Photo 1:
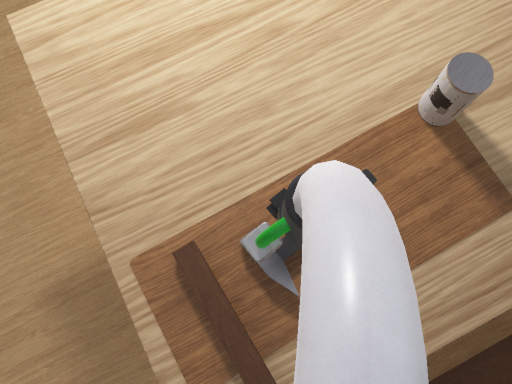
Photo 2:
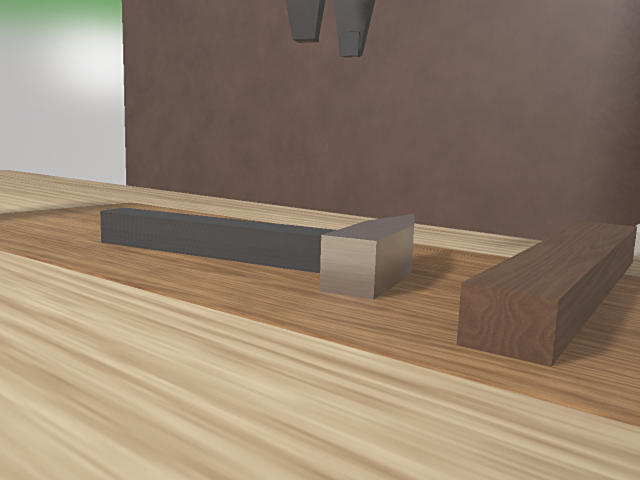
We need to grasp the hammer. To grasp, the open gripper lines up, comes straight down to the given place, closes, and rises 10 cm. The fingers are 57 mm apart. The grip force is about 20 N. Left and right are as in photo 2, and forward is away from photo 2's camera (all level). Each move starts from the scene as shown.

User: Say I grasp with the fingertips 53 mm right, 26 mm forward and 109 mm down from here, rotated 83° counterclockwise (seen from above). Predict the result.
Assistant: It swings in the fingers, since they grip too far from its center of mass.

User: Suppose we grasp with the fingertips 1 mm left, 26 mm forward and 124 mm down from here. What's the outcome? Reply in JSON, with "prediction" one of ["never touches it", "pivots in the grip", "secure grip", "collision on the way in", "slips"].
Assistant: {"prediction": "collision on the way in"}

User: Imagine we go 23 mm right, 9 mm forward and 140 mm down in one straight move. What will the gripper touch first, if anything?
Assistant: The hammer
